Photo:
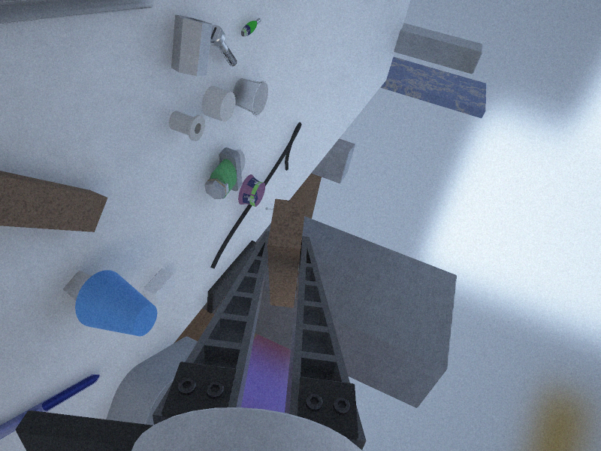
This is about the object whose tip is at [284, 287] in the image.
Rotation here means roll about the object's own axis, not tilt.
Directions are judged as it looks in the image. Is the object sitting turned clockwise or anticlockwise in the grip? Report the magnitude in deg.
0°
